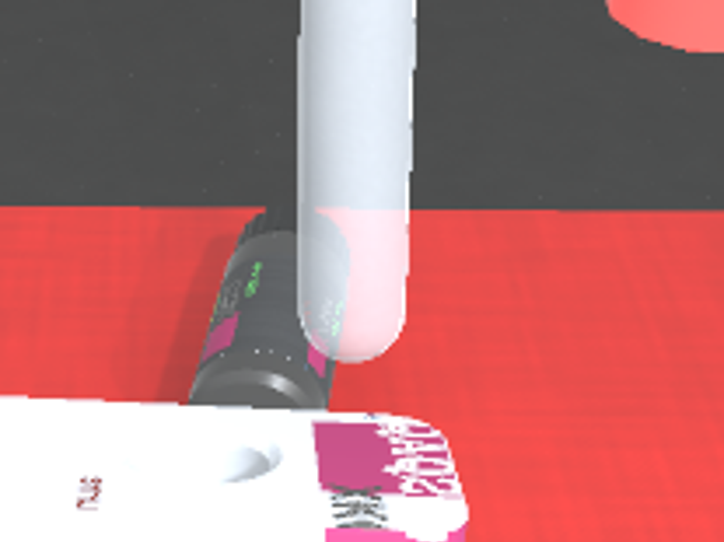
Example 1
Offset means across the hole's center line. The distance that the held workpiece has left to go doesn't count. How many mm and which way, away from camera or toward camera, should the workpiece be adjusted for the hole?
9 mm toward the camera.
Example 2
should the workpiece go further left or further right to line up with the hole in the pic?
further left
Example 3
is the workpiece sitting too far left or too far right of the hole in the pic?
too far right
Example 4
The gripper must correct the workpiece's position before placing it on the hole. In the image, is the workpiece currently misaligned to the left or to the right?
To the right
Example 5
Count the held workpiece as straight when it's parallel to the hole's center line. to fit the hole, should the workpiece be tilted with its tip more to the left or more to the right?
left
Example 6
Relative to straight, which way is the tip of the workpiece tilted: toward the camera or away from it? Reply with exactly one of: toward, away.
away
